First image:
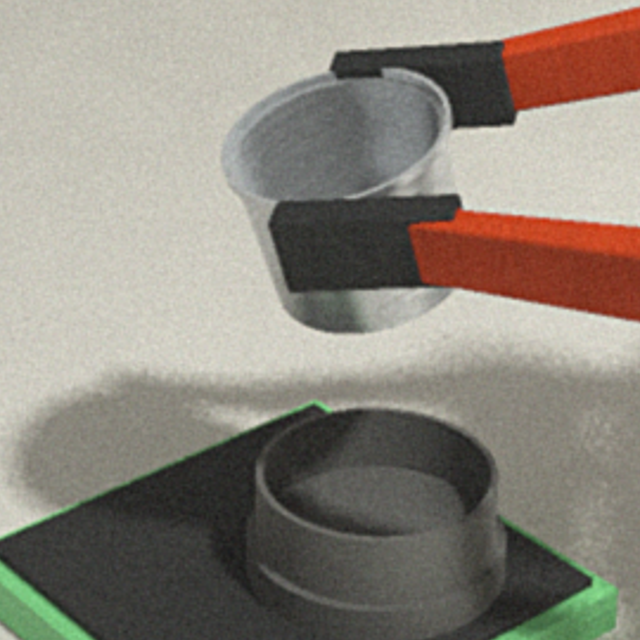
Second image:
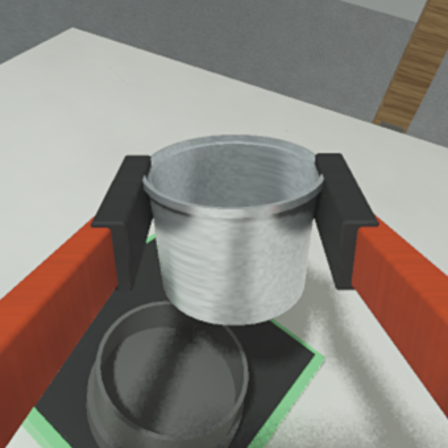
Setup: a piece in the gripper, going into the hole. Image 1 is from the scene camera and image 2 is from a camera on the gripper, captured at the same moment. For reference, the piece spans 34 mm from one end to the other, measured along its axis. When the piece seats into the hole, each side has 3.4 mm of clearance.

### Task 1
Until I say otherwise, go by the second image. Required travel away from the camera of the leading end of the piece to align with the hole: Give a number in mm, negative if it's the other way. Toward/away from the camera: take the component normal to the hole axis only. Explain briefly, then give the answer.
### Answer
The second image: leading end at [233, 276], hole at [173, 362]
The first image: leading end at [372, 269], hole at [377, 470]
Let g be the gap along the axis, d the offset away from the second image's camera, and s the offset to the right in the second image
s ≈ 10.0 mm
In the second image it looks 26.2 mm out along the axis: 0.55 g + 0.84 d - 0.05 s = 26.2
In the first image it looks 39.8 mm out along the axis: 0.84 g + 0.2 d + 0.5 s = 39.8
Solving: g = 40.1 mm, d = 5.5 mm
Final answer: -5.5
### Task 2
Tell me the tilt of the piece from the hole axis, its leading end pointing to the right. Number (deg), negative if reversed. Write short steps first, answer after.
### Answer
Leading end at [233, 276]
30 mm back along its center line: [232, 180]
If it were straight, that would be at [259, 194]
The difference has a component of 29.7 px to the left
At about 3.98 px/mm, that's 29.7 / 3.98 = 7.5 mm
Its tail end leans asin(7.5 / 30) = 14° that way, so its leading end points to the right
Final answer: 14
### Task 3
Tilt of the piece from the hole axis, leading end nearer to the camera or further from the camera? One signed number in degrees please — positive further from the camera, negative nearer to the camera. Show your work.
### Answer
If it were straight, the piece would be seen about 44° from end-on
It's seen about 53° from end-on
Its tail end leans 53 - 44 = 9° further from the camera, so its leading end points nearer to the camera
Final answer: -9
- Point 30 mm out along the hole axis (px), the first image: [379, 340]
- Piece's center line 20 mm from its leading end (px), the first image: [350, 191]
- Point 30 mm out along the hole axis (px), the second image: [189, 303]
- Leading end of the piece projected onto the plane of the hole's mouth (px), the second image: [207, 356]
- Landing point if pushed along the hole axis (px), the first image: [370, 440]
